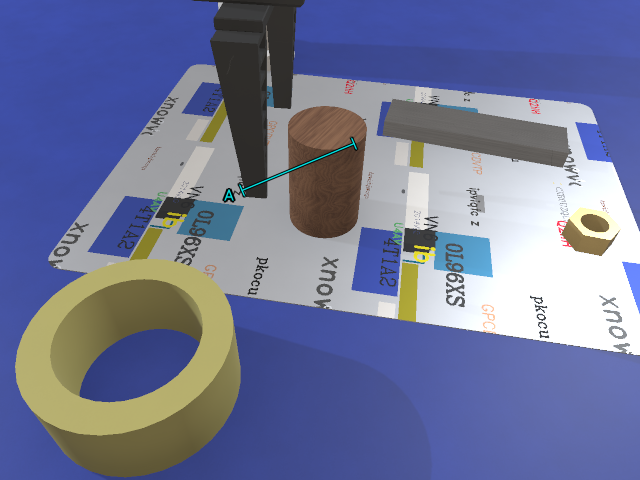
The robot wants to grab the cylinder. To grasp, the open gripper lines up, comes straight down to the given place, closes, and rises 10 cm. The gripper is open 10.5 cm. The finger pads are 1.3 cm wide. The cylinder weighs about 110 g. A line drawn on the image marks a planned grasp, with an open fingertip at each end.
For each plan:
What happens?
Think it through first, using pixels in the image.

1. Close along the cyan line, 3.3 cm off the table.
Open fingertips: (242, 190) and (353, 143)
Way in: clear.
The fingers overlap it by 4.7 cm from their tips.
They meet a corner or a slope.
That's too steep for friction to hold.
Answer: It slips out as the fingers close.
